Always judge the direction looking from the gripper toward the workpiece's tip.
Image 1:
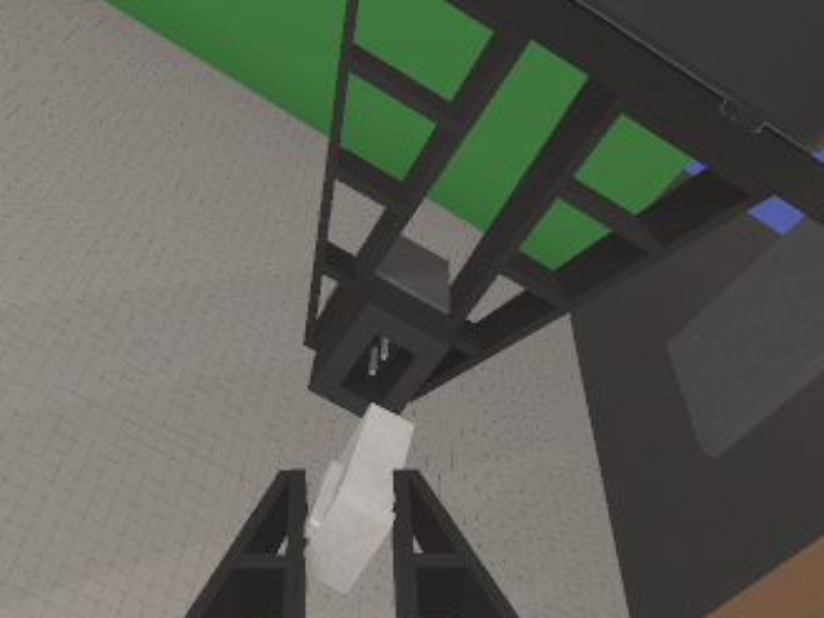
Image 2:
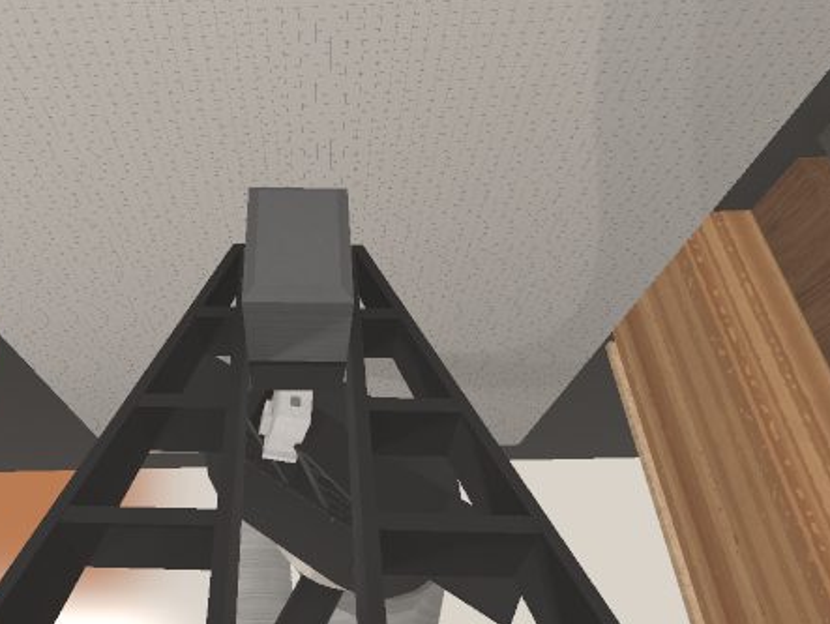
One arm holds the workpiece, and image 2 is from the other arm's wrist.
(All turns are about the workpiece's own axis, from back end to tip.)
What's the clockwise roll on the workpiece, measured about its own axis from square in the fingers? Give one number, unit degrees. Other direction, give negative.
+26

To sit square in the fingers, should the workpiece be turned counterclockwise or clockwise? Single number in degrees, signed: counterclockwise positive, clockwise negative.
+26
